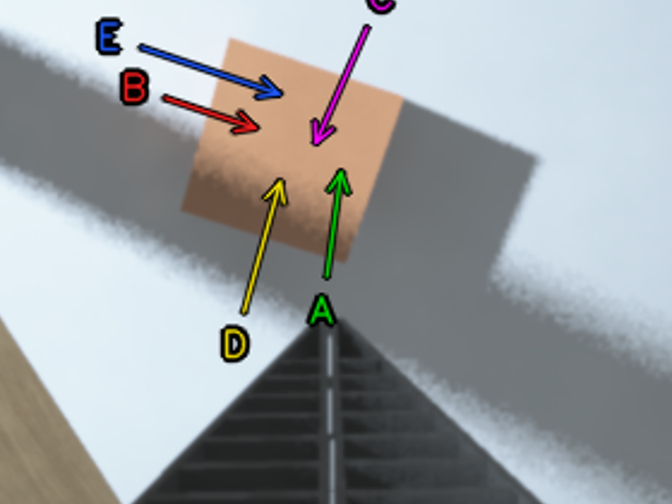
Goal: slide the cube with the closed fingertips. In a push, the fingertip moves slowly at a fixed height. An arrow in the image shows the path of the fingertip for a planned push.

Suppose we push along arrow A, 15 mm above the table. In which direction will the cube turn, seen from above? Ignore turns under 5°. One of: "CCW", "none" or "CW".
CCW
